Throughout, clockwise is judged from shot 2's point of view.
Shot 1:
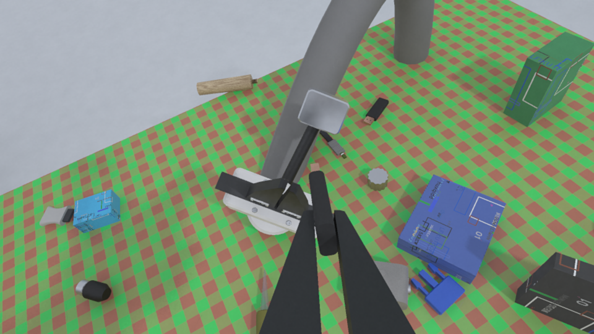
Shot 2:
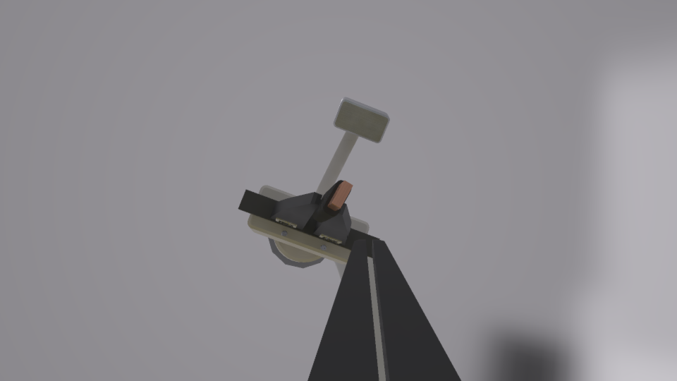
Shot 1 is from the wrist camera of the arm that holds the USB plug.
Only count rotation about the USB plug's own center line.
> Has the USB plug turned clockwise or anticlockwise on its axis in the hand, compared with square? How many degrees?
10° clockwise
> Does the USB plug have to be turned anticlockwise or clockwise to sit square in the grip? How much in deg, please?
10° anticlockwise
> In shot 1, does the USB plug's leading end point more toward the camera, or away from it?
away
